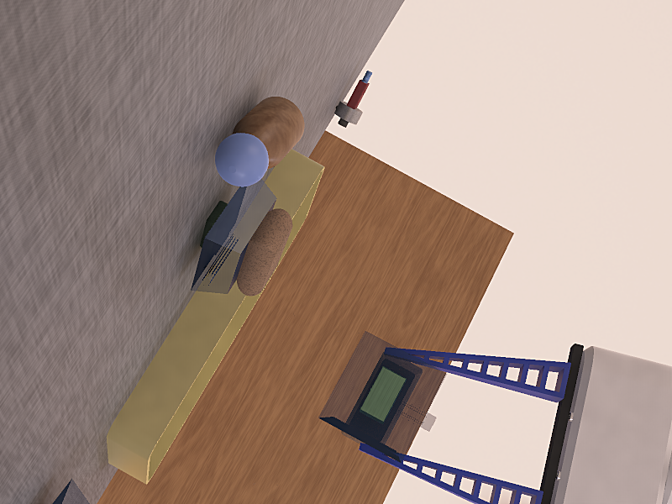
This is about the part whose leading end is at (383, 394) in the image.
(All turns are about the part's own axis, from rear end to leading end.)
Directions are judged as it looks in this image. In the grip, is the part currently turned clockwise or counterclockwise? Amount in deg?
13° clockwise
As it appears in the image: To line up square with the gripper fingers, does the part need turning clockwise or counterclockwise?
counterclockwise
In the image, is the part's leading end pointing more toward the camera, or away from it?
toward
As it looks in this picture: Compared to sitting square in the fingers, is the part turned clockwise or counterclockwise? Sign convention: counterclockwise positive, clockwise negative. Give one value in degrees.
-13
